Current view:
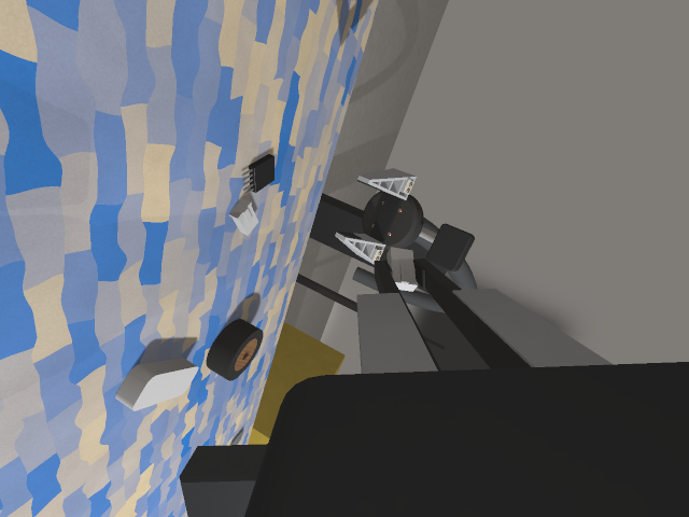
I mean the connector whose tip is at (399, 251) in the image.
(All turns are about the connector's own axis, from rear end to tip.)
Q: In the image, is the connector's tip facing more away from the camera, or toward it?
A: Away

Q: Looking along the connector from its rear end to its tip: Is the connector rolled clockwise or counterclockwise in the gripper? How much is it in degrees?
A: Clockwise, 14°
